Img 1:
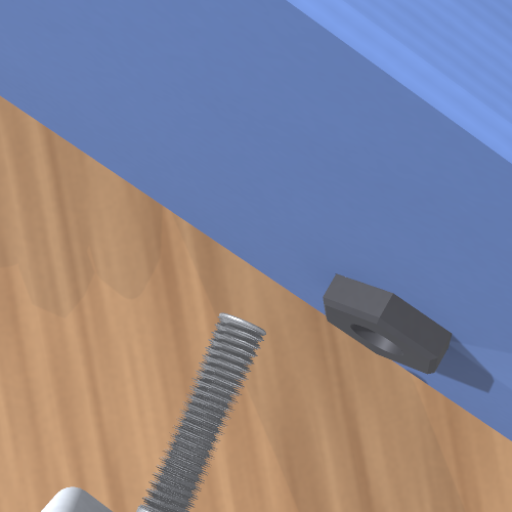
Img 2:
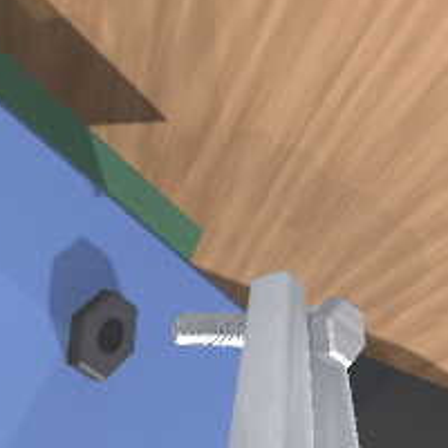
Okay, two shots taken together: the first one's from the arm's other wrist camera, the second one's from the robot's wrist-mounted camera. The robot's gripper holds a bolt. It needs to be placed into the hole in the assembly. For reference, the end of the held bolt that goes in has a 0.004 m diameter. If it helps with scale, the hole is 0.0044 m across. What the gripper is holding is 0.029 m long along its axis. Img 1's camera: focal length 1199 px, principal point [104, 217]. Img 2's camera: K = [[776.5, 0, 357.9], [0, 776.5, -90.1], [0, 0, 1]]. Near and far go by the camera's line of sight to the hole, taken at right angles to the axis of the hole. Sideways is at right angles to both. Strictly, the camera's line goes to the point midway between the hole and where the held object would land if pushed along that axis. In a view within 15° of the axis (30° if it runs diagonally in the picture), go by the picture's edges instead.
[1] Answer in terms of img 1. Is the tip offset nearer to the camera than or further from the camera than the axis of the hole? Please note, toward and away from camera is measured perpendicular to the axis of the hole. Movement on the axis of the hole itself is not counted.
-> further
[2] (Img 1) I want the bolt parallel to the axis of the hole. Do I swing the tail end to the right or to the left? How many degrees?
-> left, 8°
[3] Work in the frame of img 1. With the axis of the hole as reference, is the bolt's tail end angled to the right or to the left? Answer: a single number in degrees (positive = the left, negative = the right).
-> -8
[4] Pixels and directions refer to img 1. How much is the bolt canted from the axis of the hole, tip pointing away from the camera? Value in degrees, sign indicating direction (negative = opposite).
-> -4
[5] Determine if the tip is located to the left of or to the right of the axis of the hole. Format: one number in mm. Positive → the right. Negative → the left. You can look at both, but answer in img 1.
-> -9.2
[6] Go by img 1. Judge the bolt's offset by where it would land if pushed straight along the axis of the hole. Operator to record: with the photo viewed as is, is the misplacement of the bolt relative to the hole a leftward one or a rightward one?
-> Leftward
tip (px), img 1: [243, 322]
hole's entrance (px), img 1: [376, 339]
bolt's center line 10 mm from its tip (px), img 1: [192, 444]
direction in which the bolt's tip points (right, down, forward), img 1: [0.40, -0.91, 0.14]
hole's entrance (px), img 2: [111, 335]
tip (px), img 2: [183, 328]
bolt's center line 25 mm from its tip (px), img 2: [320, 330]
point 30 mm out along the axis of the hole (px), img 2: [299, 361]
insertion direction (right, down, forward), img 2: [-0.85, 0.18, 0.50]
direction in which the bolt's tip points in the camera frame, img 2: [-0.77, 0.29, 0.56]
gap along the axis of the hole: 3.7 mm
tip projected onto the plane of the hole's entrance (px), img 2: [163, 326]
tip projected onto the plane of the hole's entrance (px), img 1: [267, 281]
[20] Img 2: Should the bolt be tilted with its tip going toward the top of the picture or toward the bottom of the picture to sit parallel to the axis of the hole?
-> up
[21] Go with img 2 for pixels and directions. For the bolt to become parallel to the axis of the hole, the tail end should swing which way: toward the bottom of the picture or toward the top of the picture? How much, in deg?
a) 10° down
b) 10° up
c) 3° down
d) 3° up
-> c
